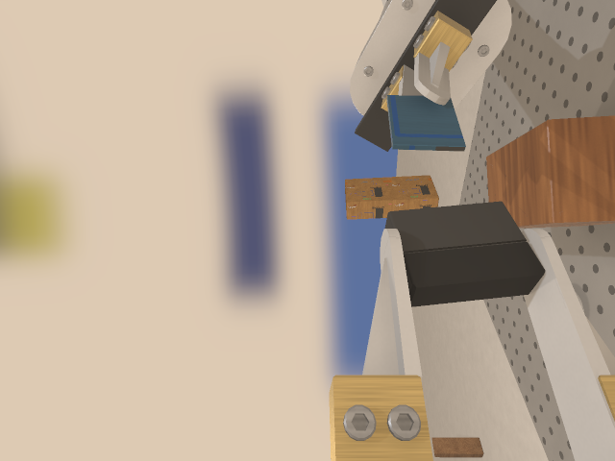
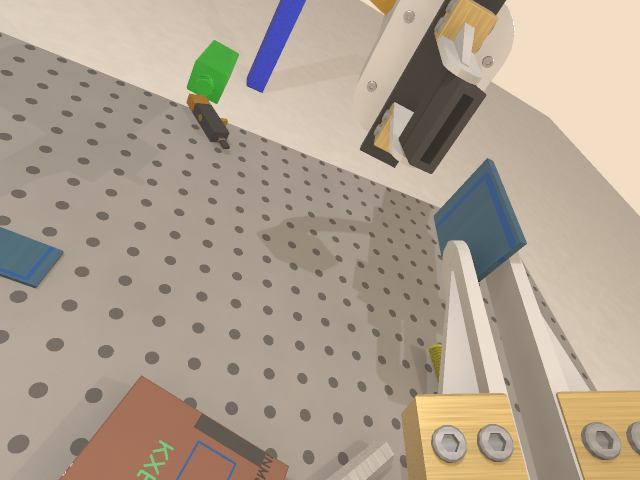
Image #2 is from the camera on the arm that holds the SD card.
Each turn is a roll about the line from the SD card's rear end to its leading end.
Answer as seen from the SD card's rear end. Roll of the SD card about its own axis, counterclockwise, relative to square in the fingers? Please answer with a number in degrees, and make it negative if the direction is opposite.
-25.7
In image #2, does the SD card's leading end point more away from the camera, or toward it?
Away
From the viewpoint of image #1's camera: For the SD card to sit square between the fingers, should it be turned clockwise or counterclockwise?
Clockwise
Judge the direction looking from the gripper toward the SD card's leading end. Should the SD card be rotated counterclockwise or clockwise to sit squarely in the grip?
Counterclockwise
